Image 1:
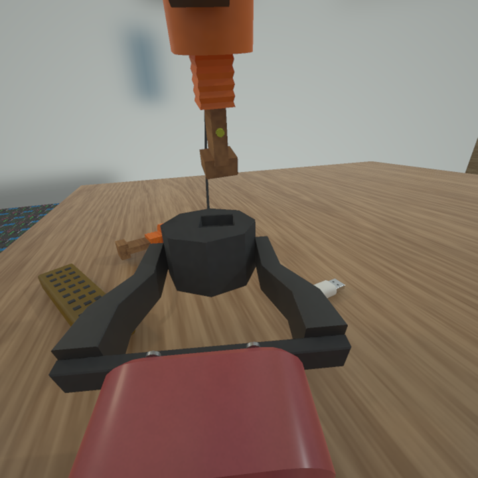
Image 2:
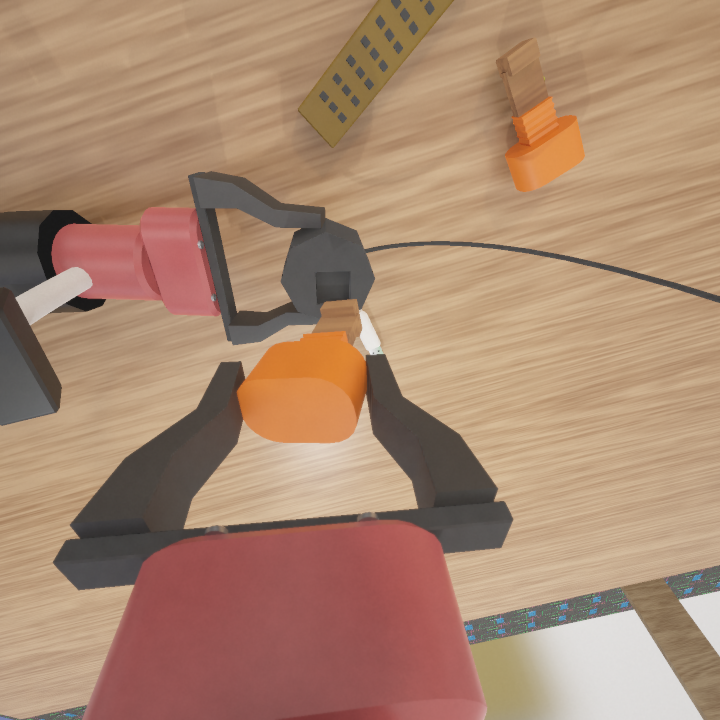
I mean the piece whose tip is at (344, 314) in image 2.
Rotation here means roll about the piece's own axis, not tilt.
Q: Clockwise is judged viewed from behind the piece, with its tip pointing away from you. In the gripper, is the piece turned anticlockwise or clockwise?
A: Anticlockwise
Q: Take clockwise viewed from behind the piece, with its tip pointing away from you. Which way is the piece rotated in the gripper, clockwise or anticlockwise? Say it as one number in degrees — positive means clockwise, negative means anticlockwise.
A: -10.8
